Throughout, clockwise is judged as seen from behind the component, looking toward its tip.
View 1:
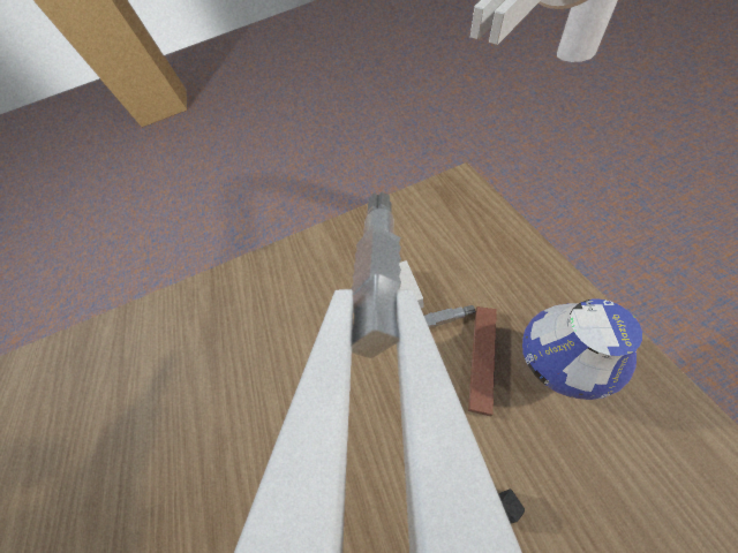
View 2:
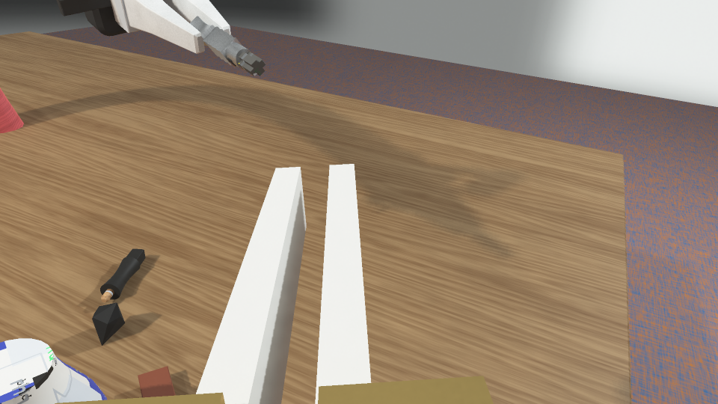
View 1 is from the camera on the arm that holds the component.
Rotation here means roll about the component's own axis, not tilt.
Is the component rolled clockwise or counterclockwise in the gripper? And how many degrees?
clockwise, 31°
